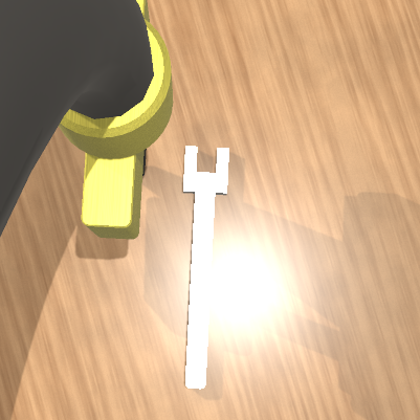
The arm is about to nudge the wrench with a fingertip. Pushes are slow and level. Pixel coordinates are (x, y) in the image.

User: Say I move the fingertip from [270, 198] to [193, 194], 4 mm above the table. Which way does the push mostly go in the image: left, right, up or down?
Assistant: left

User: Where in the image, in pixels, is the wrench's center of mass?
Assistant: [201, 255]

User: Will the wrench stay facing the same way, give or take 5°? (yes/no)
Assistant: no
